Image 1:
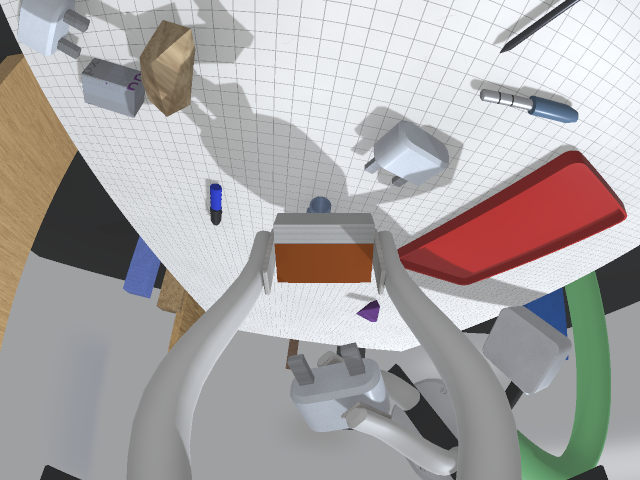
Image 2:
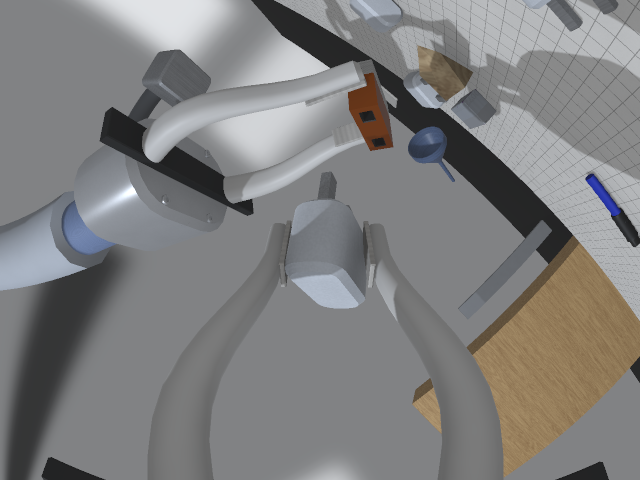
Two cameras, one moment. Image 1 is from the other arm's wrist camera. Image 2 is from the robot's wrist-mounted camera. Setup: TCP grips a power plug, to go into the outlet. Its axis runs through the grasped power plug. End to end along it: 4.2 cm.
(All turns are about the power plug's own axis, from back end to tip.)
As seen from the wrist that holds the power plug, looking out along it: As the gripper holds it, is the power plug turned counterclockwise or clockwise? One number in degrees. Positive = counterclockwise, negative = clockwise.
20
